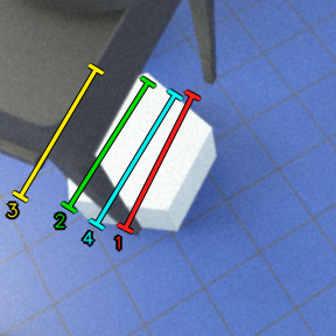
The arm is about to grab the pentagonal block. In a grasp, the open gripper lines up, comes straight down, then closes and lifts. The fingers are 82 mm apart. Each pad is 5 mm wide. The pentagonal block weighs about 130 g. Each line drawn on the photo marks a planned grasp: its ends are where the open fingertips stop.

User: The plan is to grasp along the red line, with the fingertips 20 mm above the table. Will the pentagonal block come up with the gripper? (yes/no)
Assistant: yes
